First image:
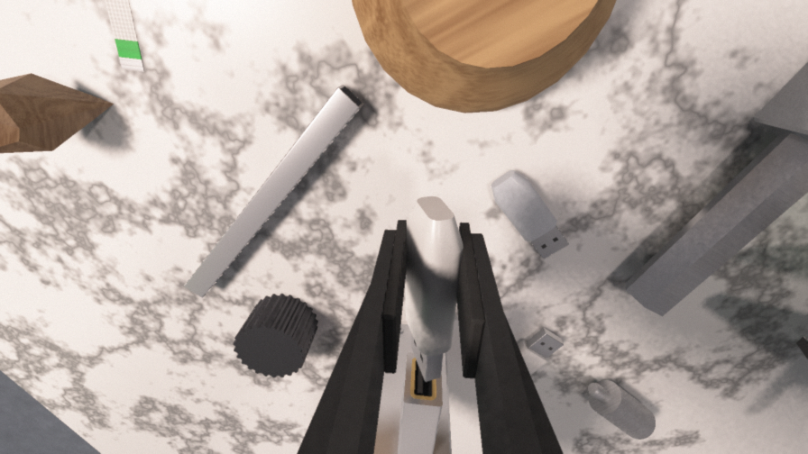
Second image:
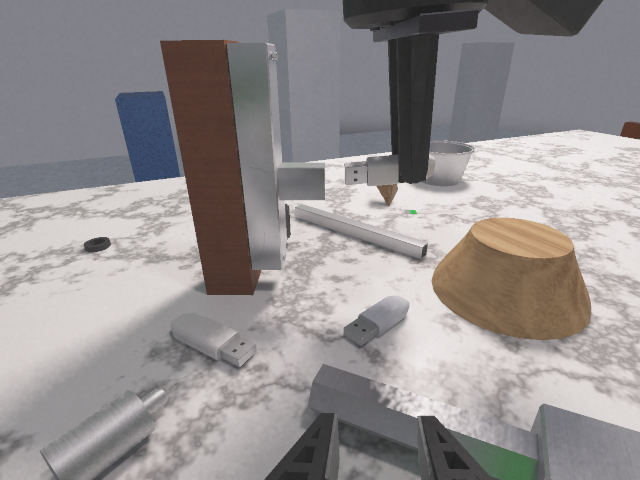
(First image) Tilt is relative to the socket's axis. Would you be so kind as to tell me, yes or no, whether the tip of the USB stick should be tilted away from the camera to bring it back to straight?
No
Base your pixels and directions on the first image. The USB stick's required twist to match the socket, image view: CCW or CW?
CW
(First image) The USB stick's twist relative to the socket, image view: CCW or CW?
CCW
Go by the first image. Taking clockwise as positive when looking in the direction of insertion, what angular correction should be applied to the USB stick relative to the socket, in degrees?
21°
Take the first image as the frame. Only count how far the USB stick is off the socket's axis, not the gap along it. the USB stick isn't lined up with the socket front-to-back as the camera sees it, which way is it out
forward, toward the camera
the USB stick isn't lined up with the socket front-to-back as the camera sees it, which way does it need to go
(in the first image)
back, away from the camera
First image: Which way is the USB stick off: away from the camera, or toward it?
toward
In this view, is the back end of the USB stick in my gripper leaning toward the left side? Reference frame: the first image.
Yes
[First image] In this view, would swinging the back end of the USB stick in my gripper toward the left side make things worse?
Yes
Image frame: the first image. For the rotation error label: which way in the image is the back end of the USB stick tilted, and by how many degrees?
Left, 3°
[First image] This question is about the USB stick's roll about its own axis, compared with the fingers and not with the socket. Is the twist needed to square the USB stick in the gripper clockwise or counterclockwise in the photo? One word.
clockwise
